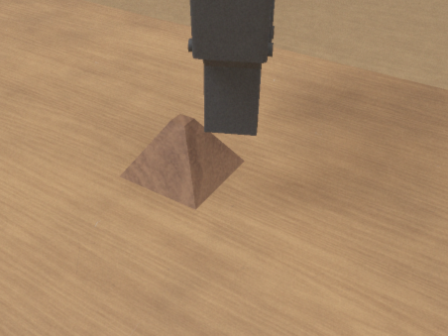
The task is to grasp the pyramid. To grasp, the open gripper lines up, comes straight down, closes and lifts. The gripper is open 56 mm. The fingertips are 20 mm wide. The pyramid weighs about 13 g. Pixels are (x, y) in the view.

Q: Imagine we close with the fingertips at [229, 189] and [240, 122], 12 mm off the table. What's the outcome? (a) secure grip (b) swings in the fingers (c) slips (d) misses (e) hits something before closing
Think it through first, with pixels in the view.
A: Way in: clear.
The fingers overlap it by 5 mm from their tips.
They meet a corner or a slope.
That's too steep for friction to hold.
Answer: c
